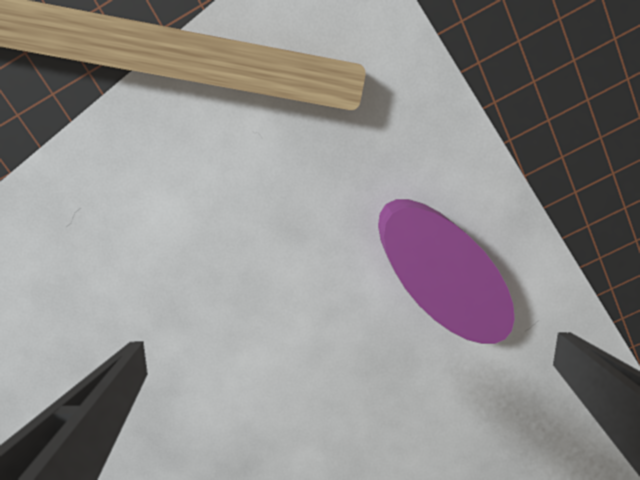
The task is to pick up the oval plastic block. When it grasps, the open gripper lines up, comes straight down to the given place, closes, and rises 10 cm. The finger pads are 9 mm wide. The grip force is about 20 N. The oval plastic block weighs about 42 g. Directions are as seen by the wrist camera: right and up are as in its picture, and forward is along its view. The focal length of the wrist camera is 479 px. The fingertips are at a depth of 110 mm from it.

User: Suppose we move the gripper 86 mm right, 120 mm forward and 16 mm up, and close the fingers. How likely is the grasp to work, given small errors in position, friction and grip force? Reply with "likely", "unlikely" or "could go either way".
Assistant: unlikely
